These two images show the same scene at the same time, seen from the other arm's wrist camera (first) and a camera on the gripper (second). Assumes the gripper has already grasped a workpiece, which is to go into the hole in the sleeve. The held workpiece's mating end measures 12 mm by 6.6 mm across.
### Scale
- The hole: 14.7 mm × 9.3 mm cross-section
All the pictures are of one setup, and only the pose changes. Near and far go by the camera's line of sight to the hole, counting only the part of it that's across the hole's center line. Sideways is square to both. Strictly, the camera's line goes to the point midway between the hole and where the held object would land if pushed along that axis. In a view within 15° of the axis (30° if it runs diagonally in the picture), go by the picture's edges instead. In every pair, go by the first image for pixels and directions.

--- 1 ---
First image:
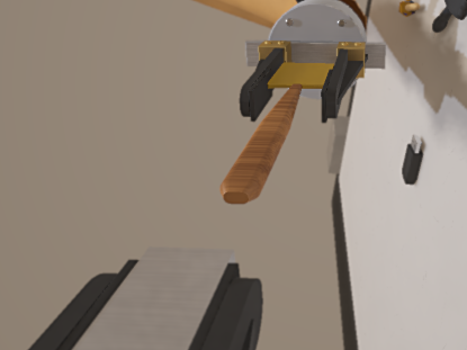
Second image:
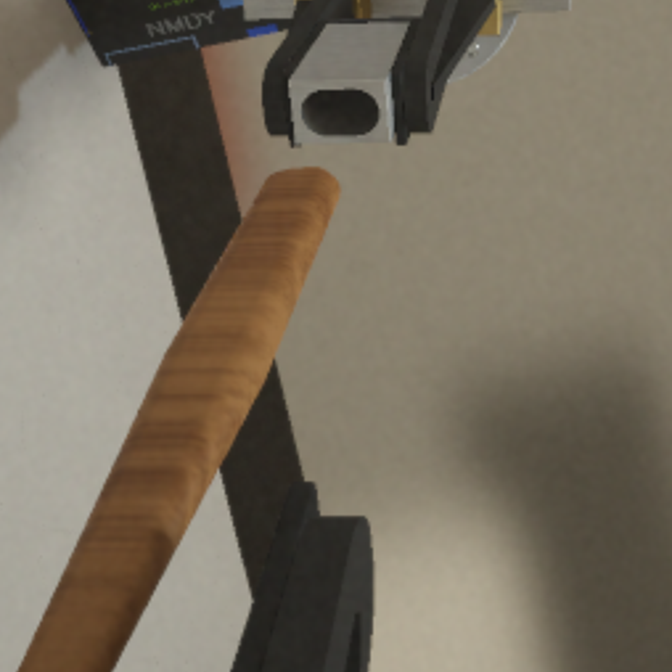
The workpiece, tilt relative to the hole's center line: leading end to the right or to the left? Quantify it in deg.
0°
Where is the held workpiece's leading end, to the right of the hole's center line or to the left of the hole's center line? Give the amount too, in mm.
0.0 mm
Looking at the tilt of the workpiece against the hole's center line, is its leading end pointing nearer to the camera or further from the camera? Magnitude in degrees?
0°
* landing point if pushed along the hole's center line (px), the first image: x=195, y=271

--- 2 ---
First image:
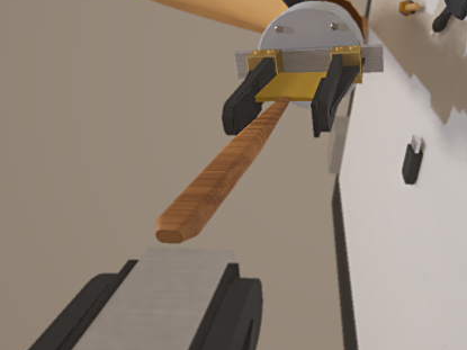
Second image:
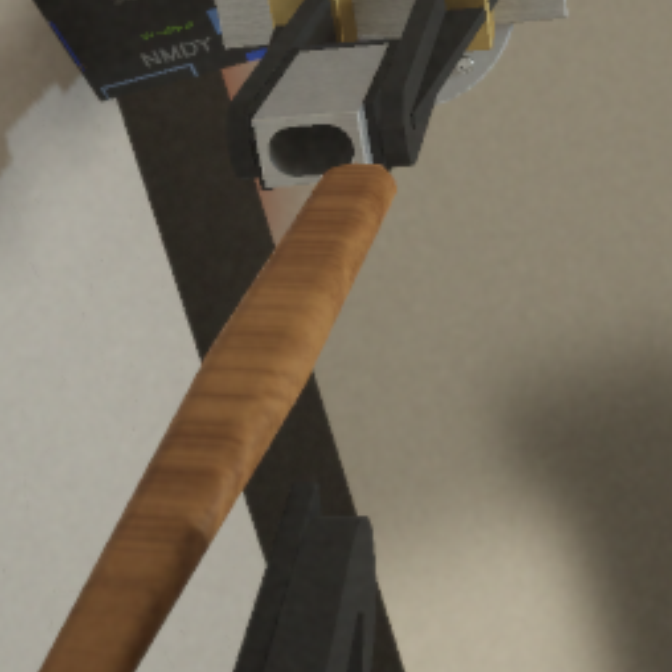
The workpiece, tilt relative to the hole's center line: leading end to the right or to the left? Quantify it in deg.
left, 4°
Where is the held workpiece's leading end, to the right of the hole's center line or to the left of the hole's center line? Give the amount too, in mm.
left, 9.2 mm
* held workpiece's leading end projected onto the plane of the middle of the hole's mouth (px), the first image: x=145, y=269

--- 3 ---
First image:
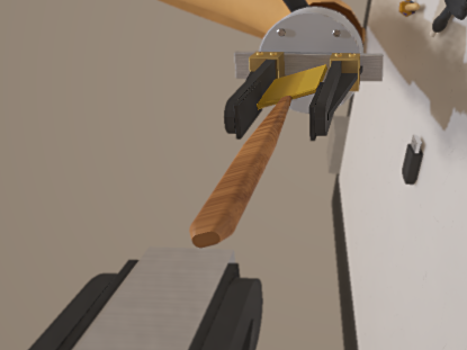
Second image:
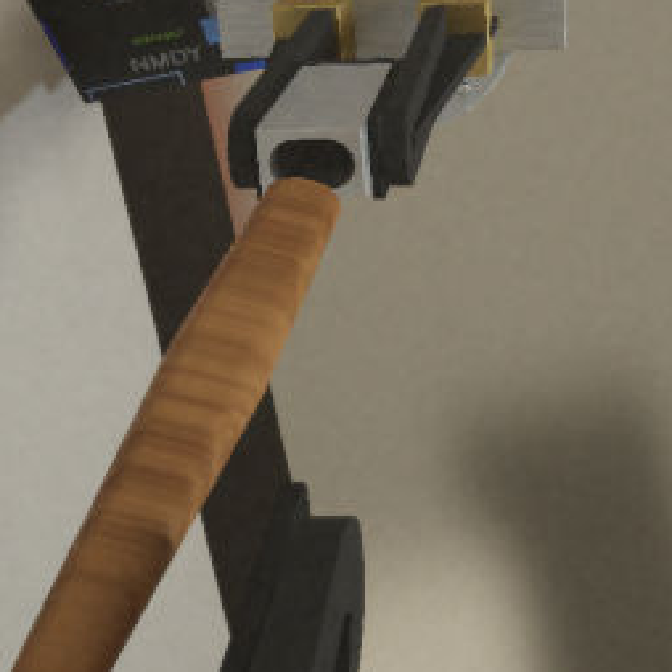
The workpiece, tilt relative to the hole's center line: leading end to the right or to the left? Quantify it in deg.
0°
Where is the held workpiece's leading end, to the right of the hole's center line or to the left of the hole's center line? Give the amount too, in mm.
left, 1.4 mm
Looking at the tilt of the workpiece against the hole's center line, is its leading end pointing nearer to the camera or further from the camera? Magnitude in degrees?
0°
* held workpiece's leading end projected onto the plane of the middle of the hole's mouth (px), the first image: x=187, y=271

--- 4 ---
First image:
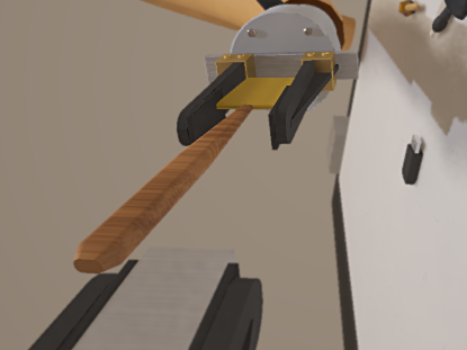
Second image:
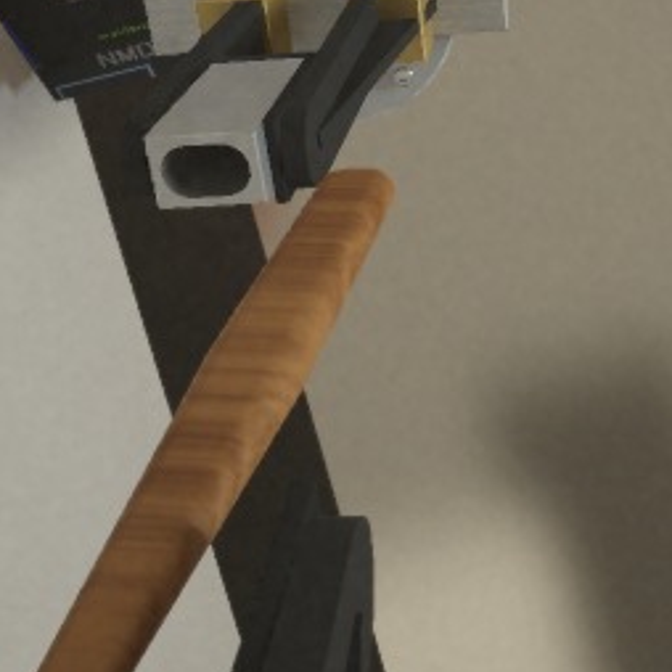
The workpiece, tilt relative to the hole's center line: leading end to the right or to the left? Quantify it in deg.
left, 4°
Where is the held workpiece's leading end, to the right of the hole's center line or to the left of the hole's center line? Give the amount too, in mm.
left, 19.7 mm
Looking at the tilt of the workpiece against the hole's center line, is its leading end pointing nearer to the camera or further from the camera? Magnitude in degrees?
further, 3°
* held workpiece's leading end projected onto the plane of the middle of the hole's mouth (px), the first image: x=80, y=274

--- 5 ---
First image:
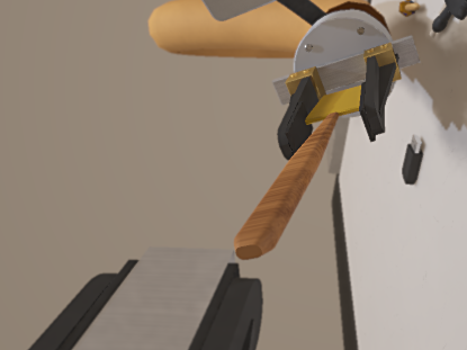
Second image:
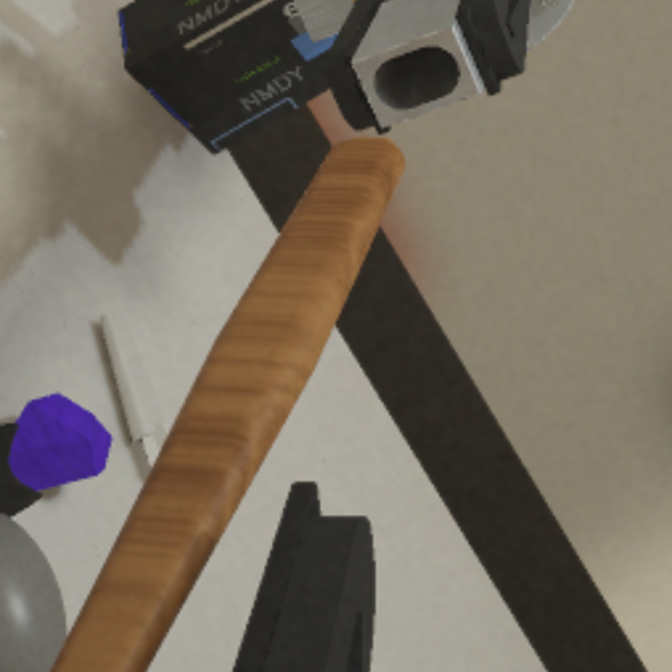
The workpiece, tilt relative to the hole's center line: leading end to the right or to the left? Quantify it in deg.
left, 7°
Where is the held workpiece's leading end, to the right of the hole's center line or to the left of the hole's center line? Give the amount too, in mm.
right, 9.1 mm
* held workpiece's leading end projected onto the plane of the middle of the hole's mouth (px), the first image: x=233, y=289
